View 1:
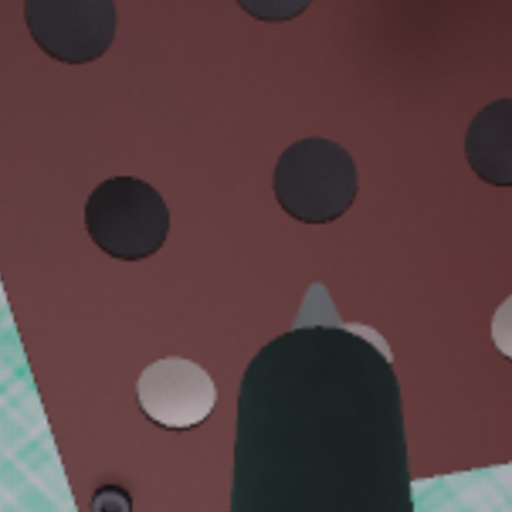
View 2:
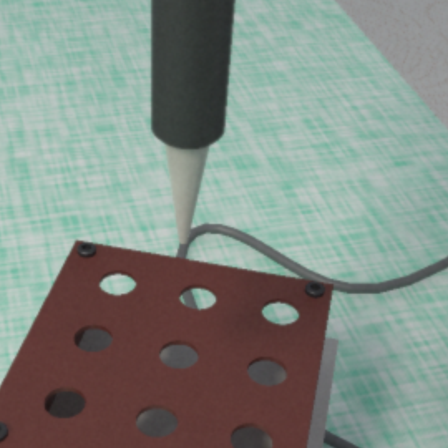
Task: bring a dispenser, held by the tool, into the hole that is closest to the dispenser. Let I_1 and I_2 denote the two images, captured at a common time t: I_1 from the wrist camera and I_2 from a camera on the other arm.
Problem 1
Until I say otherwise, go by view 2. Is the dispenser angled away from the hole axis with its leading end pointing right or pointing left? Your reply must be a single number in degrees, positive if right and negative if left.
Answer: 0
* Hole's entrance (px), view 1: (315, 181)
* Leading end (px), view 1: (317, 291)
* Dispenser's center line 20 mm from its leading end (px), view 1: (318, 365)
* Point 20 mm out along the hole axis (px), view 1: (316, 234)
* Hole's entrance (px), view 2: (179, 354)
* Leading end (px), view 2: (183, 241)
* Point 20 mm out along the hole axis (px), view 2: (181, 300)
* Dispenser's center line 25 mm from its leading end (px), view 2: (187, 146)
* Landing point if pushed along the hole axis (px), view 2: (179, 354)
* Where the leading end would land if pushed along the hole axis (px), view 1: (315, 181)
